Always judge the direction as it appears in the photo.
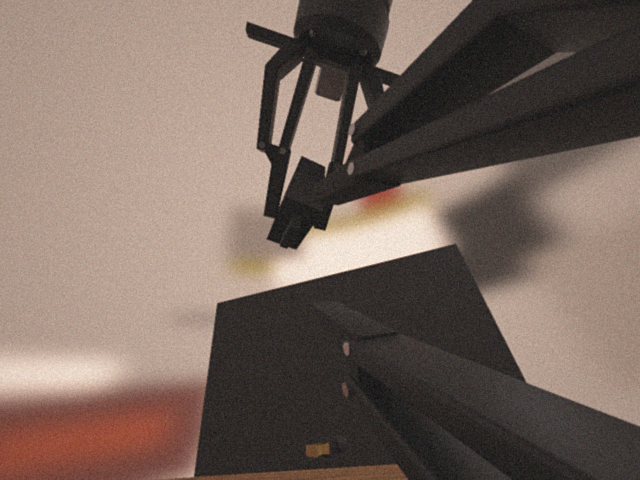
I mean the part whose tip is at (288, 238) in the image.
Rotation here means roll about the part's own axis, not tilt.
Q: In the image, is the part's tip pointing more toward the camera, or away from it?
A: toward

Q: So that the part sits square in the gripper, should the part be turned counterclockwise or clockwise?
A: counterclockwise
